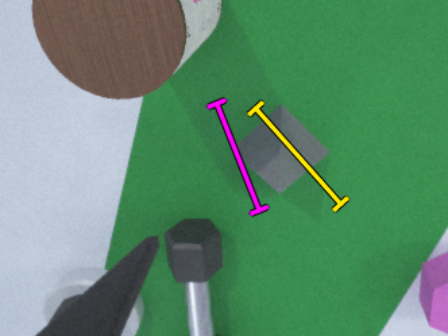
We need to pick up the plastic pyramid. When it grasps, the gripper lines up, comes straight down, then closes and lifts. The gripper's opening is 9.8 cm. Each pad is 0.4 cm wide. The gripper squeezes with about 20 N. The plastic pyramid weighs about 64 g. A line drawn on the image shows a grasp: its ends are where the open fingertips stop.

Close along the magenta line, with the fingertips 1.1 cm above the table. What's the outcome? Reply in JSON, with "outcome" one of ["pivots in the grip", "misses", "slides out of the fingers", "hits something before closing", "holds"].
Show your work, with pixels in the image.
Open fingertips: (216, 103) and (259, 210)
Way in: clear.
The fingers overlap it by 0.2 cm from their tips.
They meet a corner or a slope.
That's too steep for friction to hold.
Answer: {"outcome": "slides out of the fingers"}
